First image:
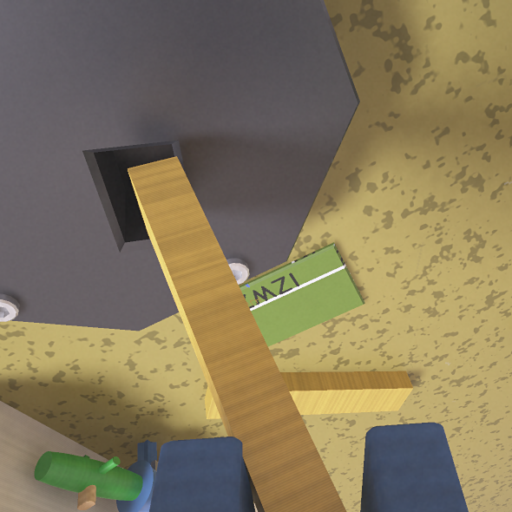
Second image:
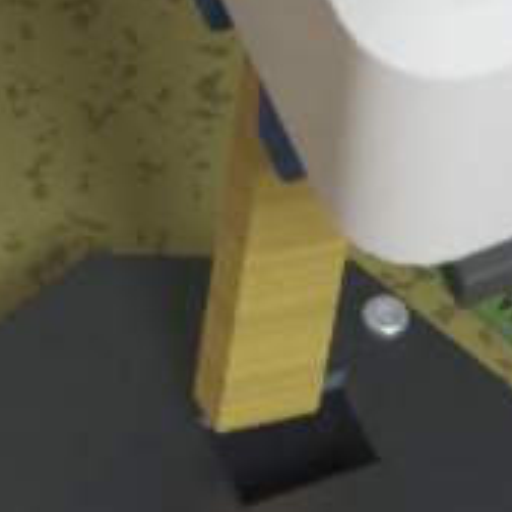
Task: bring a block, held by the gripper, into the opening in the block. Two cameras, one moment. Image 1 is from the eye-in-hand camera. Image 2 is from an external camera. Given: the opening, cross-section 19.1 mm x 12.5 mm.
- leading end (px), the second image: (255, 403)
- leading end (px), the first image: (161, 196)
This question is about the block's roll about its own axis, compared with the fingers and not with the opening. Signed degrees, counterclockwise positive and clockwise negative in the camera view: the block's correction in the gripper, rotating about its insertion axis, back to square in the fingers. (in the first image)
3°
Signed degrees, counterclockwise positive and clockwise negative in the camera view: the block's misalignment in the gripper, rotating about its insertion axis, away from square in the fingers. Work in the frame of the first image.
-3°
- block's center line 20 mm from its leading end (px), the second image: (276, 278)
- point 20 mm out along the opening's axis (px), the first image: (149, 277)
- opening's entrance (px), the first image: (147, 200)
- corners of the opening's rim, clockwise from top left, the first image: (93, 156), (172, 148), (192, 237), (124, 246)
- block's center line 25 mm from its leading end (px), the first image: (212, 313)
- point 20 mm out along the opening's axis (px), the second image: (306, 346)
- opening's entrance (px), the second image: (294, 438)
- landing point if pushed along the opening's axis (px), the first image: (160, 176)
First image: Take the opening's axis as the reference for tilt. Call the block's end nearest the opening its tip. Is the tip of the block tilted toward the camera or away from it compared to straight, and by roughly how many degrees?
Toward the camera, 7°
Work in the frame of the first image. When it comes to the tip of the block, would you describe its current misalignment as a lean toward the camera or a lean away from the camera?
Toward
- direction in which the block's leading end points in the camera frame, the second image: [-0.17, 0.87, 0.47]
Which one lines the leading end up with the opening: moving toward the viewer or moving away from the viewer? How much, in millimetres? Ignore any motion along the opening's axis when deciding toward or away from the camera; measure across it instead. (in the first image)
5.1 mm away
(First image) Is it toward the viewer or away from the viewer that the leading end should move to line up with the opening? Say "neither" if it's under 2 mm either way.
away
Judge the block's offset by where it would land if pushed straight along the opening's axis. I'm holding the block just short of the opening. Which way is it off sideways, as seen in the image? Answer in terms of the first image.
Right.
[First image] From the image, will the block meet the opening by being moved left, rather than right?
Yes
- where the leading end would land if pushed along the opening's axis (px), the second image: (252, 429)
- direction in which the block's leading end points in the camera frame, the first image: [-0.44, -0.77, 0.47]
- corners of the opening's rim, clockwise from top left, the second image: (208, 423), (340, 379), (379, 453), (245, 499)
